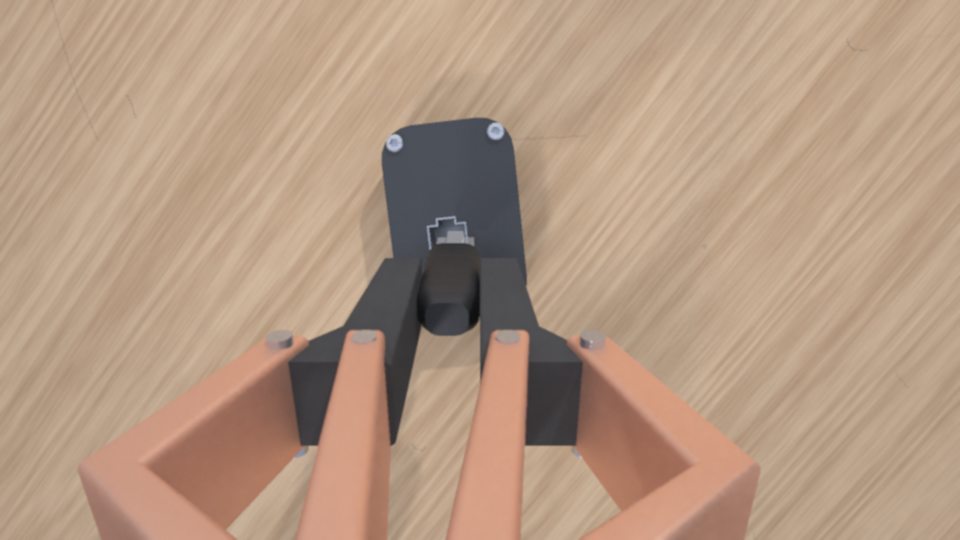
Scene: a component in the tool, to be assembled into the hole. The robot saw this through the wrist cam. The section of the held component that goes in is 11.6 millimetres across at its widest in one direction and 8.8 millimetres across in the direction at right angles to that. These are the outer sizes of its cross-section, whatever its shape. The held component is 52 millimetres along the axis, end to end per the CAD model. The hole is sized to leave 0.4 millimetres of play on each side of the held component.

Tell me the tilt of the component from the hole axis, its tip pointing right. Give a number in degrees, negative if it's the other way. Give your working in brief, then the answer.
Tip at (456, 246)
50 mm back along its center line: (447, 315)
If it were straight, that would be at (438, 258)
The difference has a component of 7.8 px right
At about 4.22 px/mm, that's 7.8 / 4.22 = 1.8 mm
Its rear end leans asin(1.8 / 50) = 2° that way, so its tip points left
Answer: -2
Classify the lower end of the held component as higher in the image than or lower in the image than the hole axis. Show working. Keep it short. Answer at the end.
Tip at (456, 246), hole at (447, 236)
Gap along the axis ≈ 9.3 mm
Pushed straight in, it lands at (458, 245)
Its miss has a component of 9.0 px down in the image
Scale that way ≈ 2.92 px/mm
Offset = 9.0 / 2.92 = 3.1 mm
Answer: Lower
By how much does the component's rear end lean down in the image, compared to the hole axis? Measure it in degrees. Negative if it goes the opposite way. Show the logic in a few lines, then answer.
Tip at (456, 246)
50 mm back along its center line: (447, 315)
If it were straight, that would be at (438, 258)
The difference has a component of 57.4 px down in the image
At about 4.2 px/mm, that's 57.4 / 4.2 = 13.7 mm
Its rear end leans asin(13.7 / 50) = 16° that way, so its tip points up in the image
Answer: 16
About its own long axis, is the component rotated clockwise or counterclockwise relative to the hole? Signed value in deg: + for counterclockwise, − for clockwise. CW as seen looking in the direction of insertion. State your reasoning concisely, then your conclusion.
Across its tip, its midline runs from (438, 246) to (473, 246)
Matched to the hole, that would run from (438, 248) to (473, 244)
So it's rolled about 7° clockwise
Answer: -7
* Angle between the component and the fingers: 0°
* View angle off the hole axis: 6°
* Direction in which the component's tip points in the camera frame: [0.00, -0.37, 0.93]
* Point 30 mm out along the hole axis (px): (437, 239)
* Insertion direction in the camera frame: [0.04, -0.10, 0.99]
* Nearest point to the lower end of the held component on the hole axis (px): (444, 237)
